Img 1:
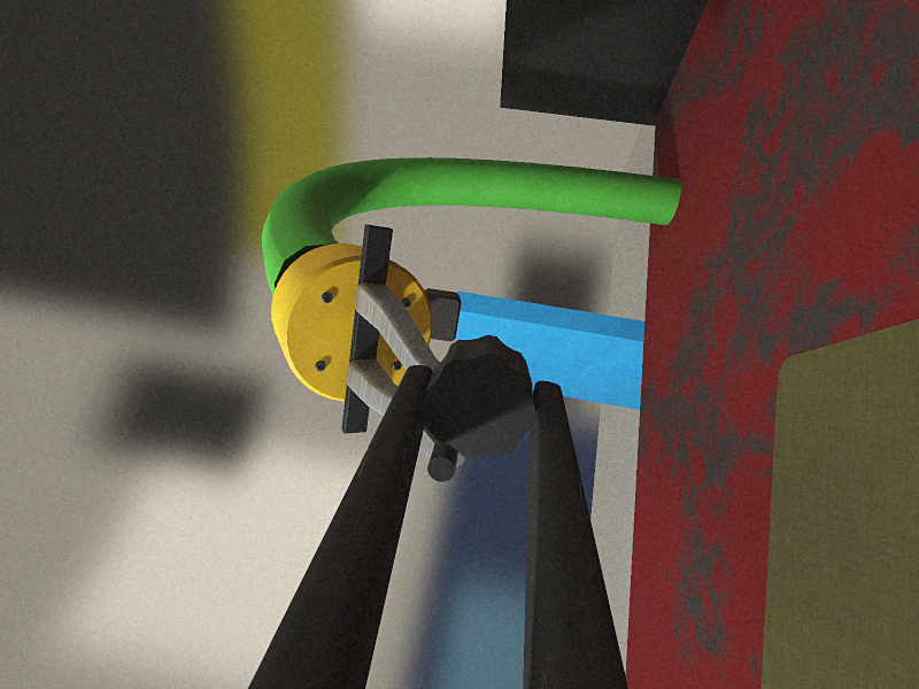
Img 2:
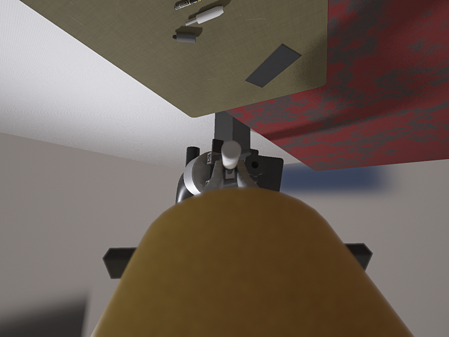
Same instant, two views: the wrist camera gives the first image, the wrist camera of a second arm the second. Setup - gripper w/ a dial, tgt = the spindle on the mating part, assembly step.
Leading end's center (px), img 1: [481, 381]
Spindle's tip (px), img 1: [441, 469]
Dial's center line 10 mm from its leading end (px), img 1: [481, 396]
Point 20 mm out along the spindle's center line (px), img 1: [429, 516]
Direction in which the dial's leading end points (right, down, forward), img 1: [0.06, -0.26, 0.96]
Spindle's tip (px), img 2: [229, 170]
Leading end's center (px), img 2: [255, 164]
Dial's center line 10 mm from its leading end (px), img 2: [253, 166]
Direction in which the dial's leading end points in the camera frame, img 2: [-0.02, -0.12, -0.99]
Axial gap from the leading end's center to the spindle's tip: 0.8 mm
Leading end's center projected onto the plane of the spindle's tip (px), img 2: [255, 164]
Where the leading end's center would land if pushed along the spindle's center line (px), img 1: [481, 380]
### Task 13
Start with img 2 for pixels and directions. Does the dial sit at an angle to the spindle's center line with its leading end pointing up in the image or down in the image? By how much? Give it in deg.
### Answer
2° down
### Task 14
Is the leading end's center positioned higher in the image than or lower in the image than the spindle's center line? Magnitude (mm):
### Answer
6.3 mm higher
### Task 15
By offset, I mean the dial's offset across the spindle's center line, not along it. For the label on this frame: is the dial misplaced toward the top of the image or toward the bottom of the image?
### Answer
Top
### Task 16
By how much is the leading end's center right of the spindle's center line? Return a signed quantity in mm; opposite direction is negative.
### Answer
26.5
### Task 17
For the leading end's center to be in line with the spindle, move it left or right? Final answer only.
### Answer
Left
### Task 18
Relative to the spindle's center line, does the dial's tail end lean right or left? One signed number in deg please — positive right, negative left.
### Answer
0
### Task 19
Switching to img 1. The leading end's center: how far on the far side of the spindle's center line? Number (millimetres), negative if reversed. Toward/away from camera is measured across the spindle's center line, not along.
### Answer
-26.6
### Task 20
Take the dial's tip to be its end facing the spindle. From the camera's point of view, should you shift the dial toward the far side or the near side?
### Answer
The far side
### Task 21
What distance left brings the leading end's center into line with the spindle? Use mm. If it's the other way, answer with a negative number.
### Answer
5.8
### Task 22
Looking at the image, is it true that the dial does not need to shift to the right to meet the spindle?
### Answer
Yes
